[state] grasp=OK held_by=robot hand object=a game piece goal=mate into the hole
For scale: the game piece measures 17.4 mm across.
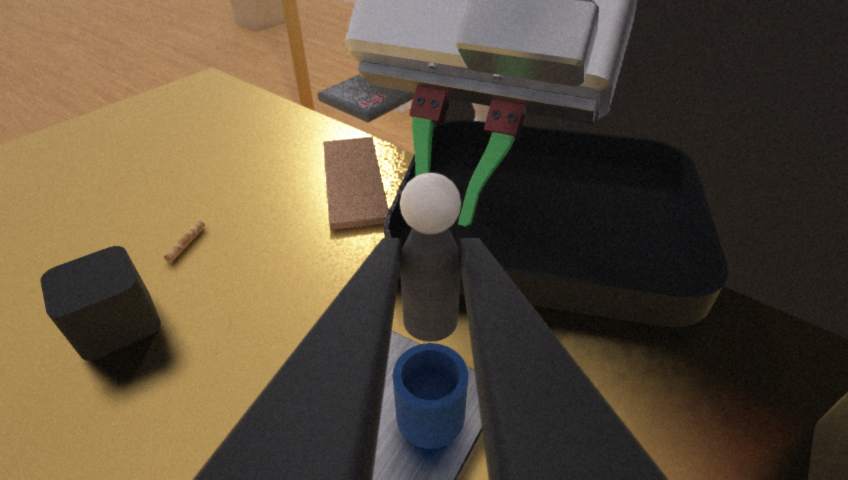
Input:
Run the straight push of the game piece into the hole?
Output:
Yes. It's lined up and straight, so slide it straight in.
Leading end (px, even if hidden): (430, 320)
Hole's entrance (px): (430, 374)
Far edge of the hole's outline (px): (430, 350)
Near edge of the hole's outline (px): (430, 400)
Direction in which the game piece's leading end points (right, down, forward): [0.00, 0.75, 0.67]
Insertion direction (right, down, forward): [0.00, 0.75, 0.67]
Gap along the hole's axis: 29.9 mm
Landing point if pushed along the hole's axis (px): (430, 374)
